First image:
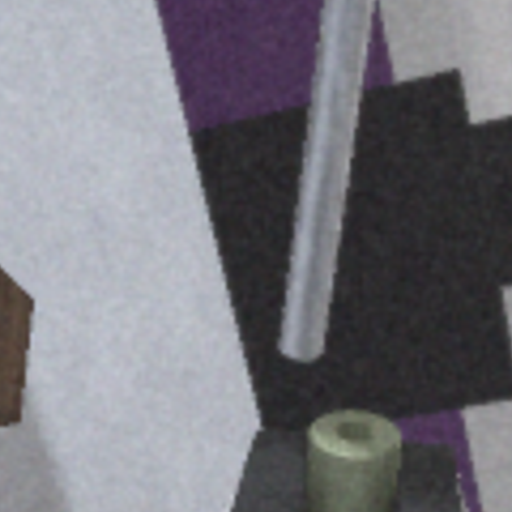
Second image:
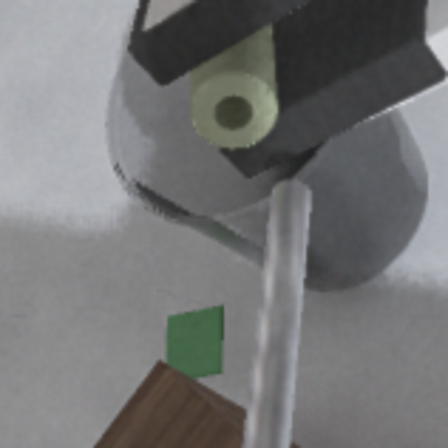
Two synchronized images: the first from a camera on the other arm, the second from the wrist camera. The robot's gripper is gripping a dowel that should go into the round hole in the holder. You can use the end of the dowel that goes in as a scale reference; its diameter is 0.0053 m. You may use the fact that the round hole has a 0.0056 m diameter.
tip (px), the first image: x=299, y=356
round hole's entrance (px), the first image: x=355, y=431
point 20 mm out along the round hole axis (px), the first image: x=367, y=293
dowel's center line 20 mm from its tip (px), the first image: x=321, y=198
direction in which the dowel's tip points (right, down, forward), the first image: [-0.18, 0.86, 0.48]
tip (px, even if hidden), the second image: x=291, y=191
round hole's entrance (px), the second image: x=233, y=113
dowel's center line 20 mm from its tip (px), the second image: x=281, y=293
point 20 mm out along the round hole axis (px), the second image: x=236, y=207
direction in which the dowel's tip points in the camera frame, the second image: [0.11, -0.81, 0.58]
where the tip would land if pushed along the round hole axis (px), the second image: x=287, y=135
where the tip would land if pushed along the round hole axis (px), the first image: x=295, y=441
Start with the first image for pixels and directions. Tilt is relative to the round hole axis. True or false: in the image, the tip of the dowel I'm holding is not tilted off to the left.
False
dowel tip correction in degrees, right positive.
4.5
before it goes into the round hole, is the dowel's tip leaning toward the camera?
yes
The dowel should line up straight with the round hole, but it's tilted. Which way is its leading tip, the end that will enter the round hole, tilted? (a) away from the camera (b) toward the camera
b
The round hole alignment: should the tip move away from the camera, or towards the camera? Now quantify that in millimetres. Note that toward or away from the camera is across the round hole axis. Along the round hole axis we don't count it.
3.5 mm away
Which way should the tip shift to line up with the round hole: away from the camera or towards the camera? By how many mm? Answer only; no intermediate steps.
3.5 mm away
